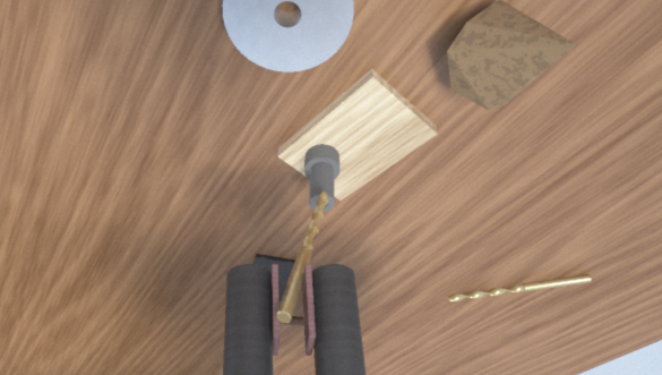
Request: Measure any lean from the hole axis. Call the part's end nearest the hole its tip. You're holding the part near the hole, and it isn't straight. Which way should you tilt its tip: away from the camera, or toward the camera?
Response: toward
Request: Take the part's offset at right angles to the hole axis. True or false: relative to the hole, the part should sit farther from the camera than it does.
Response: True
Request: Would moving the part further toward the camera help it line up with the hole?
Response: No
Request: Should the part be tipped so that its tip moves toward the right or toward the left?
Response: Its tip should move toward the left.
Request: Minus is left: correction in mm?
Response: -1 mm
